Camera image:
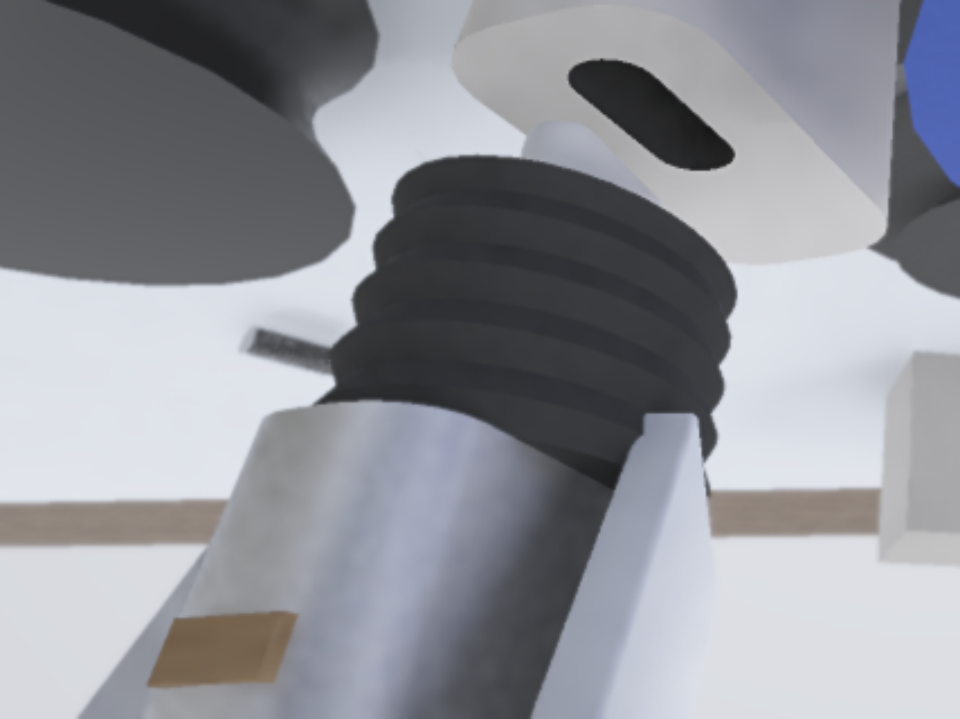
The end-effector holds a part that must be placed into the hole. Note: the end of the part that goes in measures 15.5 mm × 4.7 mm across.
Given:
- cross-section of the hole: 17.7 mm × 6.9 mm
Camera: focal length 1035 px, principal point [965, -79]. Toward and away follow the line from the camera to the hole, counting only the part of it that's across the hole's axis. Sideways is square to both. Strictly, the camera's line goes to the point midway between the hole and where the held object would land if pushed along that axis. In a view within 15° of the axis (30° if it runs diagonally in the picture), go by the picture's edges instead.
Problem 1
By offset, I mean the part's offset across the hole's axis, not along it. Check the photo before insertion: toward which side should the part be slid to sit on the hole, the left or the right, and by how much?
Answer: The right, 3 mm
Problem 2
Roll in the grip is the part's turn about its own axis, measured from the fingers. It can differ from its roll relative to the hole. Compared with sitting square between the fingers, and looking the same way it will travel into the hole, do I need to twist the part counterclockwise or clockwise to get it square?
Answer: clockwise
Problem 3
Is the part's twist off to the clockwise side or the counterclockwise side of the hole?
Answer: clockwise
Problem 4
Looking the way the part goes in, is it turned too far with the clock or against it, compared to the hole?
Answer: With it
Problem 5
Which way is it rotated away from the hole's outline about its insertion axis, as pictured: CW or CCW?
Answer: CW
